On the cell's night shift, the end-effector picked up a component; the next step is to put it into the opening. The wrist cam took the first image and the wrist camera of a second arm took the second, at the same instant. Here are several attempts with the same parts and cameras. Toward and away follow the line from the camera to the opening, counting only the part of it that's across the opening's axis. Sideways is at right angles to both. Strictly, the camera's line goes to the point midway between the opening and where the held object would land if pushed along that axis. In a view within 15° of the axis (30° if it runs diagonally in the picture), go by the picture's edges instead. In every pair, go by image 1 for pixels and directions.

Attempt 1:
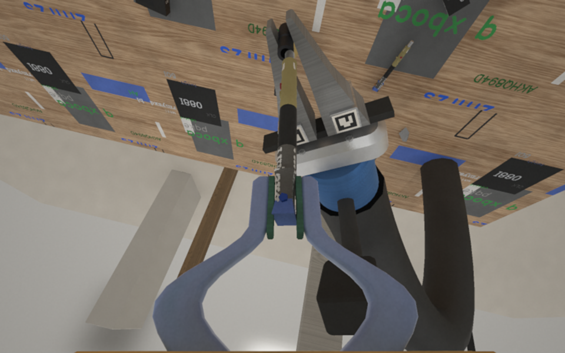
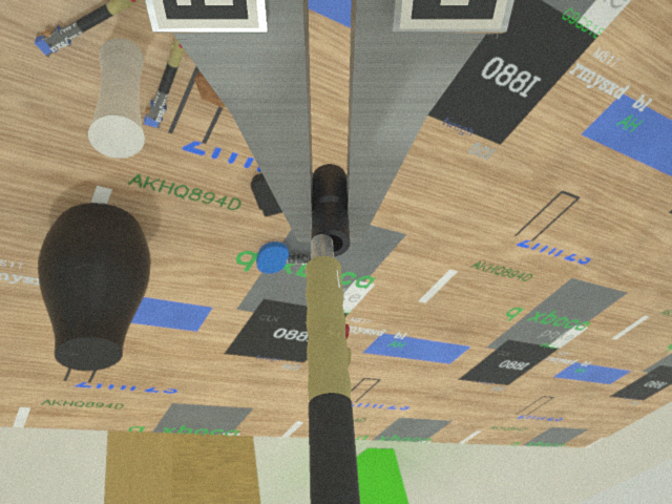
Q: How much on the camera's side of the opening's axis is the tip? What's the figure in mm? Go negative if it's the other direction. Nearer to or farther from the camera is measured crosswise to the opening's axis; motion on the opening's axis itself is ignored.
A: -0.1
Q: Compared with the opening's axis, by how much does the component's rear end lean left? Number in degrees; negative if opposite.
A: 0.8
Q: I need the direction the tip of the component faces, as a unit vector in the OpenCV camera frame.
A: [0.03, -0.86, 0.50]

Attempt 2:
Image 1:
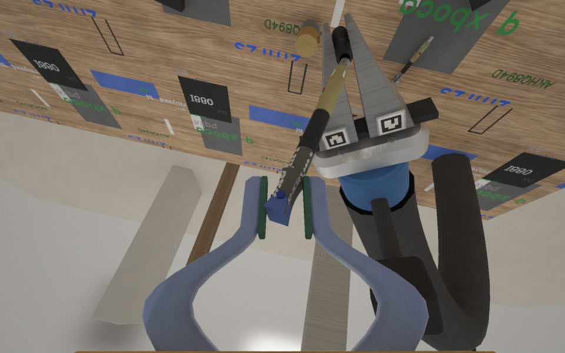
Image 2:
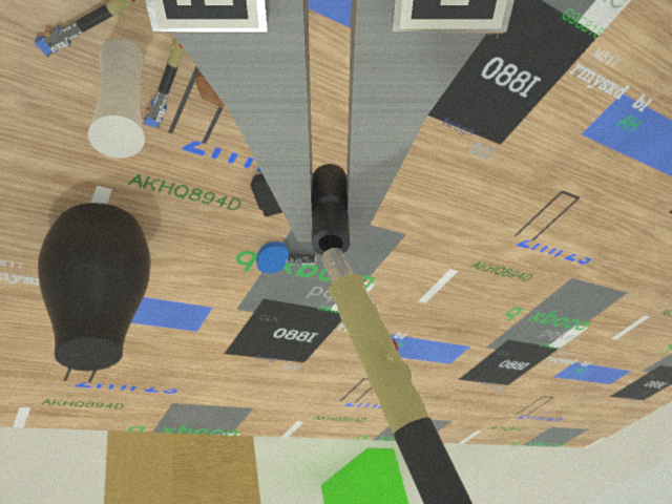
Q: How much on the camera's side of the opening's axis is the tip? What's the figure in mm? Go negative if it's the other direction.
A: 0.0
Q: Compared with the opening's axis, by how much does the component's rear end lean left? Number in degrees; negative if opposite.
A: 20.2
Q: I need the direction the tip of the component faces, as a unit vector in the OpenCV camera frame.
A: [0.37, -0.80, 0.48]

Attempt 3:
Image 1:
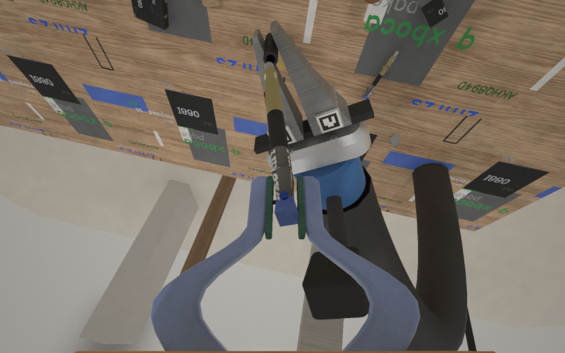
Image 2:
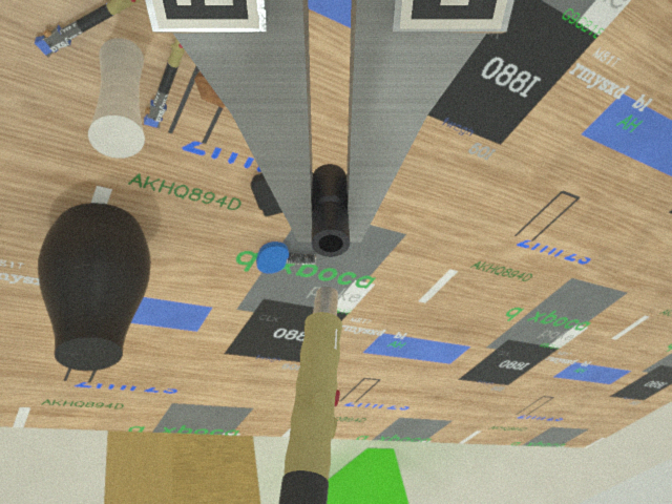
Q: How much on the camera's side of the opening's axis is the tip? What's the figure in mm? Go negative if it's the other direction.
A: 2.7
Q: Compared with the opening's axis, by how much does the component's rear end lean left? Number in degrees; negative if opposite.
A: -6.1
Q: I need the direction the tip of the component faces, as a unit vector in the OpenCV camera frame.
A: [-0.11, -0.82, 0.57]
